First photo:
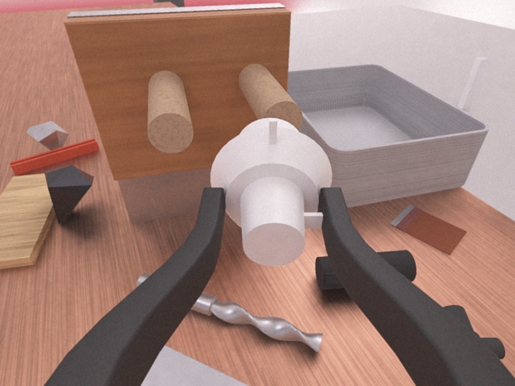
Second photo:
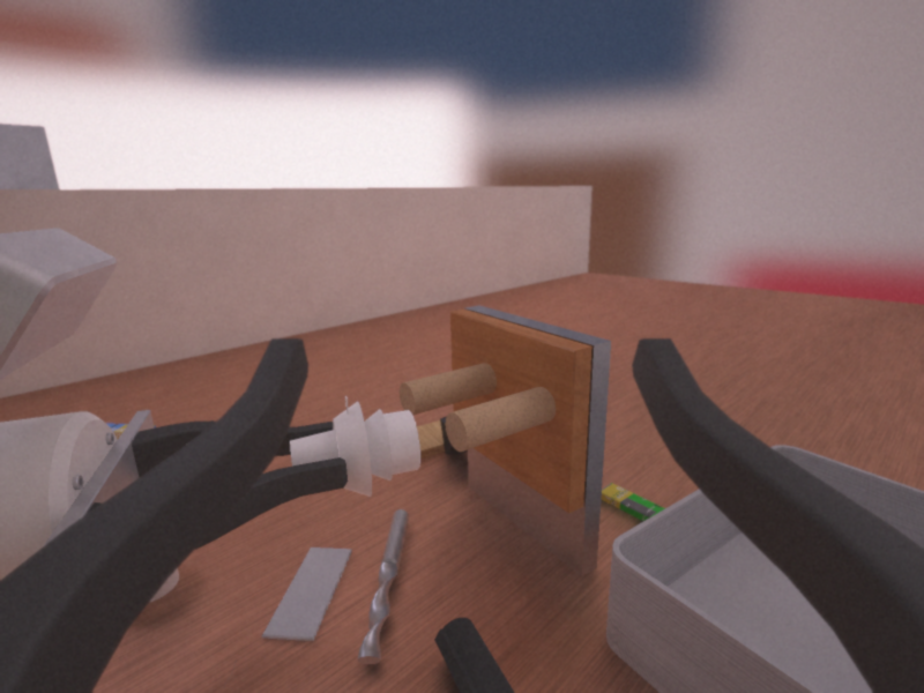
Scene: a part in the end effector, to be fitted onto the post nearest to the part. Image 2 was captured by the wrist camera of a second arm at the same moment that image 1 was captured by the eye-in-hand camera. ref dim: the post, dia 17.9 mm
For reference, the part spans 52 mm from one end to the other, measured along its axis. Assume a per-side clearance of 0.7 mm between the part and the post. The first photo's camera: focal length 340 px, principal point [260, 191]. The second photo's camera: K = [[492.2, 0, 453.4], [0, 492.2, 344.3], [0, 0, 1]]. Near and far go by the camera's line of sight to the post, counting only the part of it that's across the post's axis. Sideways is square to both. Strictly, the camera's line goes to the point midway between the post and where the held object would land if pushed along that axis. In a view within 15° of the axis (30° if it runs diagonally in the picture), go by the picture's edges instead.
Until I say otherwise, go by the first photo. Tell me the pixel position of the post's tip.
[283, 121]
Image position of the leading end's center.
[269, 149]
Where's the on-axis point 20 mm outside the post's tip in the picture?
[298, 143]
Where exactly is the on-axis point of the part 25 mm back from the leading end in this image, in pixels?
[271, 187]
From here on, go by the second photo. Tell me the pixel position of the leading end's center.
[412, 439]
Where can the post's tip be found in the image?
[456, 432]
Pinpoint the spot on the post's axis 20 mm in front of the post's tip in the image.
[416, 444]
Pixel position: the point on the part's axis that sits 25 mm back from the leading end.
[357, 449]
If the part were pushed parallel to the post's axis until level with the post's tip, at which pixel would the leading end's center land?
[443, 429]
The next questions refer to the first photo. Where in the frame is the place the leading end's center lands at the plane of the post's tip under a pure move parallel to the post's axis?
[259, 130]
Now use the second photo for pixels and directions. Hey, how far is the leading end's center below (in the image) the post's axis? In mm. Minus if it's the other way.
-3
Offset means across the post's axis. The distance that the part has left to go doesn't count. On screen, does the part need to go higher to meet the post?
No
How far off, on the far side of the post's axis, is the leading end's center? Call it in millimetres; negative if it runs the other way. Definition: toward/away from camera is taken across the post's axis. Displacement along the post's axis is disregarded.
11
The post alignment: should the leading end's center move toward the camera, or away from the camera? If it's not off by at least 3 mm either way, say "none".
Toward
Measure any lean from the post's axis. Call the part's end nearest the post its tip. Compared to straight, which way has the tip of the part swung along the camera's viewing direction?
Toward the camera
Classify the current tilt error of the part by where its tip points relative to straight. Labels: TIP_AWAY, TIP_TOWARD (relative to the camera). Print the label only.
TIP_TOWARD
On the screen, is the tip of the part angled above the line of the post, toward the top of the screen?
No
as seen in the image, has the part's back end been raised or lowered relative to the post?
it's been raised.
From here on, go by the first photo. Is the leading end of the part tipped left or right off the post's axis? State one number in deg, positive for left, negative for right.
-12
